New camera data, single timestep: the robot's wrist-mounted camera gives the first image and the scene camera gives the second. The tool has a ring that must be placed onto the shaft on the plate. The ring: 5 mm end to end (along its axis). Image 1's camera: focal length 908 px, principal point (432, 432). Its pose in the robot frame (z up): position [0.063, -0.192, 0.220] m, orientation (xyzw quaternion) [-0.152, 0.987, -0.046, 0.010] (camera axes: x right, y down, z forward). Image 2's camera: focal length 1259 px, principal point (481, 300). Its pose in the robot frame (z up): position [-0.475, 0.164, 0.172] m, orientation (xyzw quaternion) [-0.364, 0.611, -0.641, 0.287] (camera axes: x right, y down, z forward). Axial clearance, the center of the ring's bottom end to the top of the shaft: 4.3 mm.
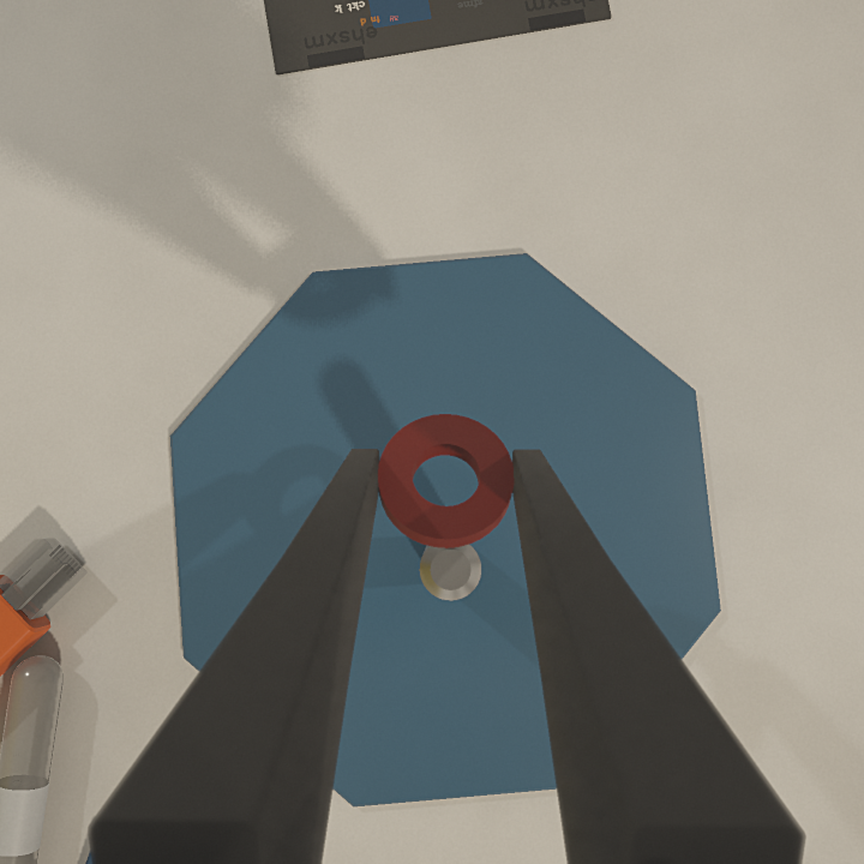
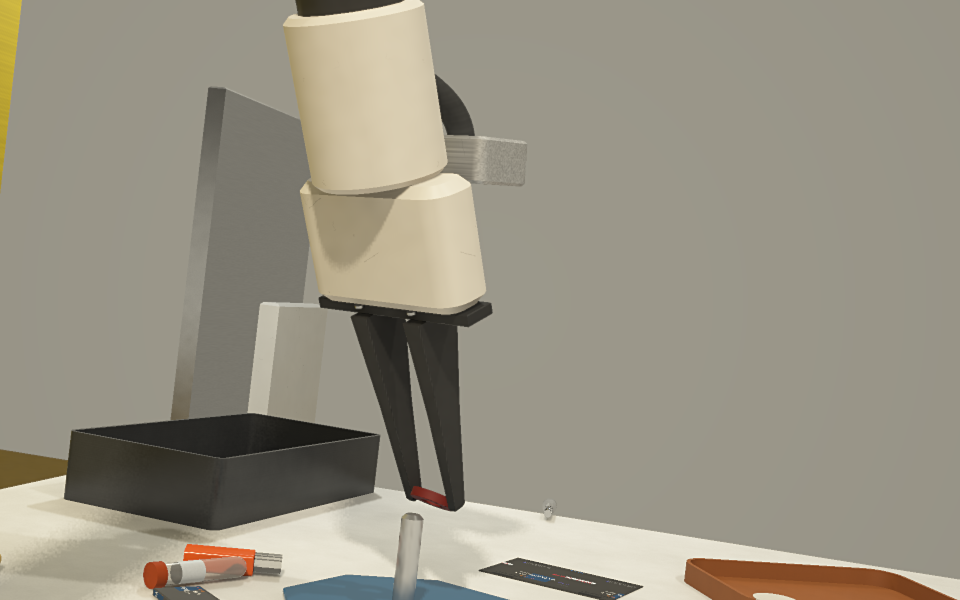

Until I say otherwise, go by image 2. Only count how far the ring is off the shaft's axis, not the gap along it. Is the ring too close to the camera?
No.
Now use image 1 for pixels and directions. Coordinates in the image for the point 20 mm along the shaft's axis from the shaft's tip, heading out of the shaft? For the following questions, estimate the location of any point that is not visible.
(452, 576)
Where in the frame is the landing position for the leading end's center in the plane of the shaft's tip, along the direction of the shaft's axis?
(445, 486)
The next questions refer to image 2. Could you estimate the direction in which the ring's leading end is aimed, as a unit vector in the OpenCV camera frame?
[-0.34, 0.90, -0.26]
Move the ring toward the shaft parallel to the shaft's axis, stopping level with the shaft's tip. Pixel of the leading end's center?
(430, 511)
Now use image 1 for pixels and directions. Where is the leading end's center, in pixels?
(445, 485)
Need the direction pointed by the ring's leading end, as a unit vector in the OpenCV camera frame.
[-0.02, 0.44, 0.90]
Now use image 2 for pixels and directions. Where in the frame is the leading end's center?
(431, 503)
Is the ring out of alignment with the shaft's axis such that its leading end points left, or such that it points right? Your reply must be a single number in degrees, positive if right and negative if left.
-14
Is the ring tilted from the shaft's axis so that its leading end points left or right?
left
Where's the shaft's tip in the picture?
(413, 514)
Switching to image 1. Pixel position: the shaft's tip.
(450, 569)
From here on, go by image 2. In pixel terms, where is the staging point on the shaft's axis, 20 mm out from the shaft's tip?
(417, 475)
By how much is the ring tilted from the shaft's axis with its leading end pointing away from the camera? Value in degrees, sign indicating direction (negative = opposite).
-16
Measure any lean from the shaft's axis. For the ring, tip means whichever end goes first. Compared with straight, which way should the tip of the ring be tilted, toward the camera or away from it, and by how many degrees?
Away from the camera, 16°
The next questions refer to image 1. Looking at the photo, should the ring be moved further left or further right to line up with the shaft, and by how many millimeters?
Further right, 1.0 mm
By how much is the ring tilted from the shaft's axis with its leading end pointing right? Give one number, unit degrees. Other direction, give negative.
-1
